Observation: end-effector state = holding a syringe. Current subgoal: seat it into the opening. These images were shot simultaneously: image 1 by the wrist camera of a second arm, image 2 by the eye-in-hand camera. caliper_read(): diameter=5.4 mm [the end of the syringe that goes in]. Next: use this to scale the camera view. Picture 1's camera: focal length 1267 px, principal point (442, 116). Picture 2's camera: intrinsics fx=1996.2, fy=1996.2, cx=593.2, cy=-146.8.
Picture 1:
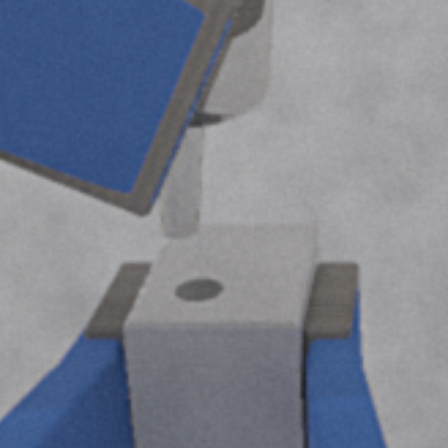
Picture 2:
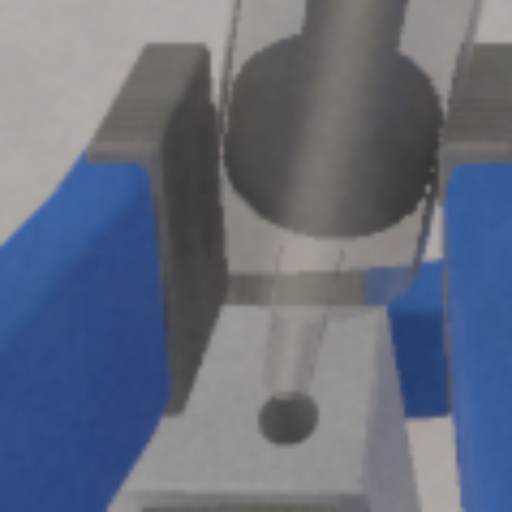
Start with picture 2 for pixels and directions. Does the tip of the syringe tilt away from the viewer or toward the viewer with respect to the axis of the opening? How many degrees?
2° toward
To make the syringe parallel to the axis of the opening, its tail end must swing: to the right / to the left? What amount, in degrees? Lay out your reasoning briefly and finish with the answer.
Tip at (287, 380)
30 mm back along its center line: (329, 154)
If it were straight, that would be at (238, 182)
The difference has a component of 95.5 px to the right
At about 12.67 px/mm, that's 95.5 / 12.67 = 7.5 mm
Its tail end leans asin(7.5 / 30) = 14° that way, so its tip points to the left
Answer: 14° left
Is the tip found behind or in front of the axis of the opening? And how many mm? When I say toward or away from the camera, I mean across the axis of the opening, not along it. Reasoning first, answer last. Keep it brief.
Picture 2: tip at (287, 380), opening at (288, 417)
Picture 1: tip at (180, 226), opening at (199, 289)
Let g be the gap along the axis, d the offset away from picture 2's camera, and s the offset to the right in picture 2
s ≈ 0.7 mm
In picture 2 it looks 3.1 mm out along the axis: 0.52 g + 0.86 d = 3.1
In picture 1 it looks 7.4 mm out along the axis: 0.88 g + 0.06 d - 0.47 s = 7.4
Solving: g = 8.9 mm, d = -1.8 mm
Answer: 1.8 mm in front
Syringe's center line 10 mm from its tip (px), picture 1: (180, 157)
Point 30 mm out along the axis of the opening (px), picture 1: (180, 50)
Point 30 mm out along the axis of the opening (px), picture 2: (241, 232)
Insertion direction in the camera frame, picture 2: [0.02, 0.71, 0.70]
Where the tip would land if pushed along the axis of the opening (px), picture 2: (299, 431)
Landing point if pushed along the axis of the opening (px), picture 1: (185, 294)
